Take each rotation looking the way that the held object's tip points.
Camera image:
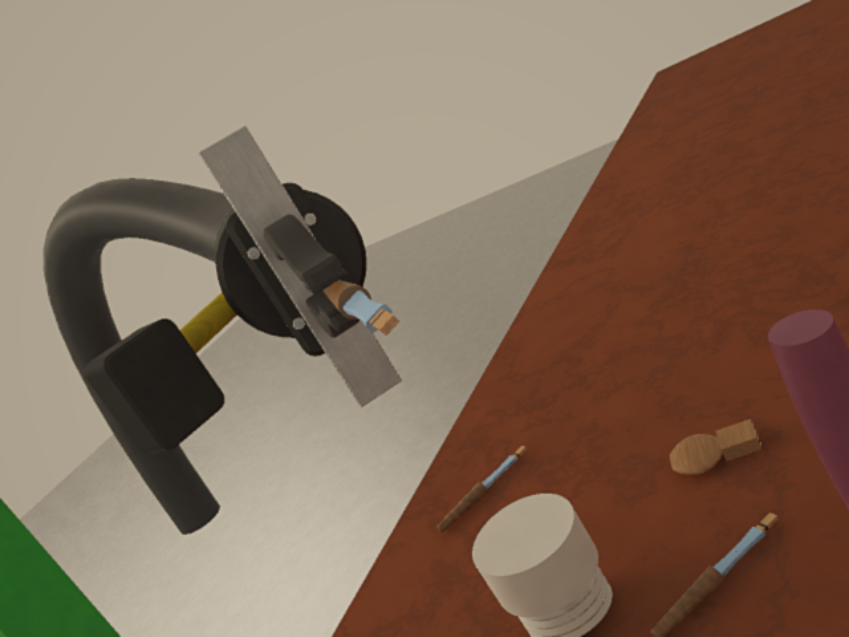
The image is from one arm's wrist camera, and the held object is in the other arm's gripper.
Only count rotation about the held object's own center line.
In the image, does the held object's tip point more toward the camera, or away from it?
Toward

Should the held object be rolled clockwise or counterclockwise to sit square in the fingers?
Counterclockwise
